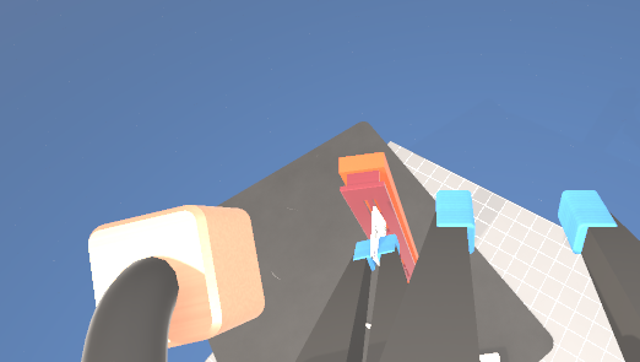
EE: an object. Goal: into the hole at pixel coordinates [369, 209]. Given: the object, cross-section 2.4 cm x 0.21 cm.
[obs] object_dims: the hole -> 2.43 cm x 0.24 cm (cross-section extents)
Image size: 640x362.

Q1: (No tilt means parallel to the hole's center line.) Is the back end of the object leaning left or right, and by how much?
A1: Left, 4°

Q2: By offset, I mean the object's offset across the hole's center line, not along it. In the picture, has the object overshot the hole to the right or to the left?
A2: It has overshot to the right.

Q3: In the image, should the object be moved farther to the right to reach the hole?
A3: No

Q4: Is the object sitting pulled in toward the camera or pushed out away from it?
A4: Pulled in toward the camera, 5.7 mm.

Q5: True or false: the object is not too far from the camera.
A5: True

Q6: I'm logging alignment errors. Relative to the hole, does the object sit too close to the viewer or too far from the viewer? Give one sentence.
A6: It sits too close to the viewer.
